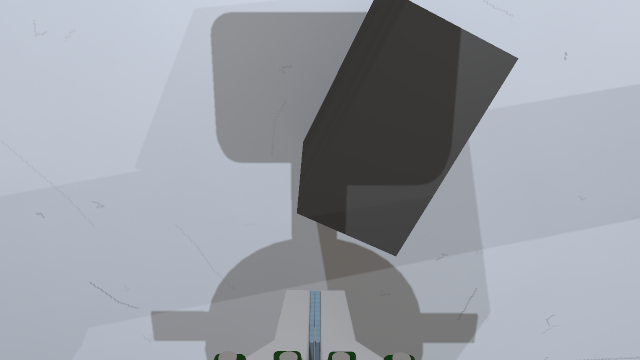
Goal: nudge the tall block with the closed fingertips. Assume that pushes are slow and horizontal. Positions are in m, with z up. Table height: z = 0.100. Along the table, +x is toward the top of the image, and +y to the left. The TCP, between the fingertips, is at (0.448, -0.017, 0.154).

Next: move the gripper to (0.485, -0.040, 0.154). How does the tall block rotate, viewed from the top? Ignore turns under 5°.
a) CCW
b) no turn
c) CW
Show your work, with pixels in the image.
The push goes from (315, 320) to (391, 214).
In the image, it goes mostly up.
The center of mass is at (386, 109). Projected to the push's height, it's at (396, 130).
The push's line passes right of the center of mass.
Pushing up, right of the center of mass, turns it counterclockwise.
Answer: a

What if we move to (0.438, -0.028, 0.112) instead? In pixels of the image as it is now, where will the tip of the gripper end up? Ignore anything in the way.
(342, 275)
